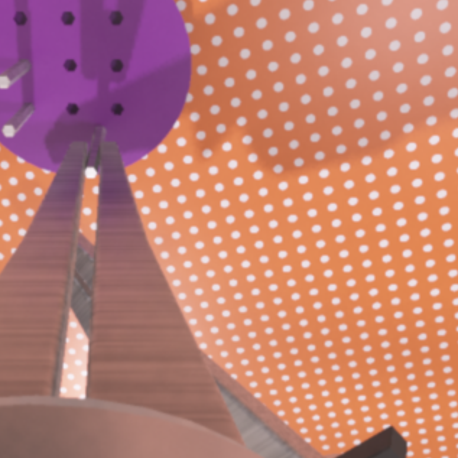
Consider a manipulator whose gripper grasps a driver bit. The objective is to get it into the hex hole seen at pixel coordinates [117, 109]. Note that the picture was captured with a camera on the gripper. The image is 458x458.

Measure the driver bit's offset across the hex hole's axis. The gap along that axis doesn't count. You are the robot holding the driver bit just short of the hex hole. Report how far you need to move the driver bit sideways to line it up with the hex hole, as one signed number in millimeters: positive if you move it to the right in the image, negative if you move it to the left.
+4 mm
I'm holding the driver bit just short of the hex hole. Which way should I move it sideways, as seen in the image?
Right.
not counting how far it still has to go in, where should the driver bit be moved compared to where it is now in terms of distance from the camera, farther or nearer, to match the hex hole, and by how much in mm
nearer, 10 mm
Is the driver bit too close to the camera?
No.
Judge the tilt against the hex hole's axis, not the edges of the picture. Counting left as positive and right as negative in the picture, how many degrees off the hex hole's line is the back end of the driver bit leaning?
-2°
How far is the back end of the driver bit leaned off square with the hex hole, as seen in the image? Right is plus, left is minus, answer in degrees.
2°
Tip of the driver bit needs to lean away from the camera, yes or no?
Yes
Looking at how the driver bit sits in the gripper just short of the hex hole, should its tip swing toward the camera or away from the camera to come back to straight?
Its tip should swing 6° away from the camera.
